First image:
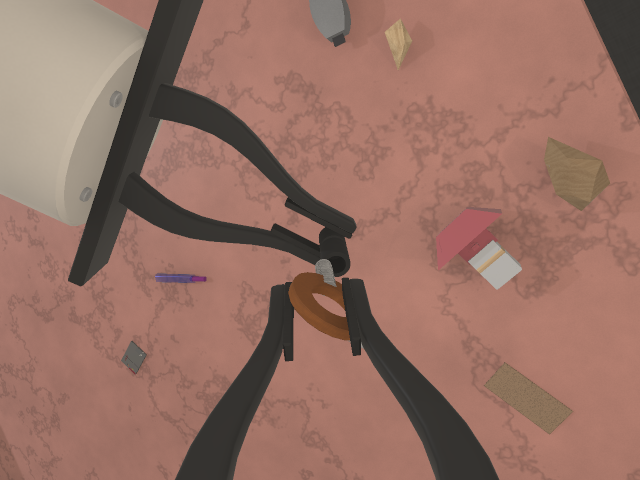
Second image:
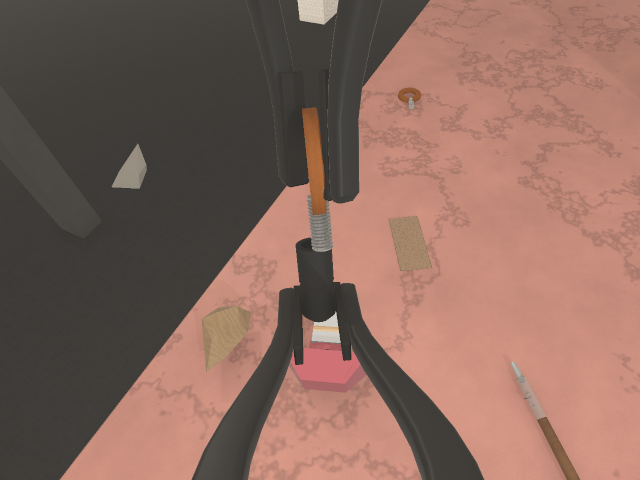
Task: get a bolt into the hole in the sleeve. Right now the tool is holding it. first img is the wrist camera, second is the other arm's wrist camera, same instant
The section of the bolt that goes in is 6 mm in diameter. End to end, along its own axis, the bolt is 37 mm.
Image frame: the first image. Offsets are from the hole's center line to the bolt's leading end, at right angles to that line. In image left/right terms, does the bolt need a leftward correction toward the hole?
No

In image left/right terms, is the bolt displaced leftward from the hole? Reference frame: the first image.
Yes

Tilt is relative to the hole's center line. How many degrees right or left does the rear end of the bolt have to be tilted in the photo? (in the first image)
2.0° left.

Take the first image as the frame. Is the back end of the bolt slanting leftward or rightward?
It slants rightward.
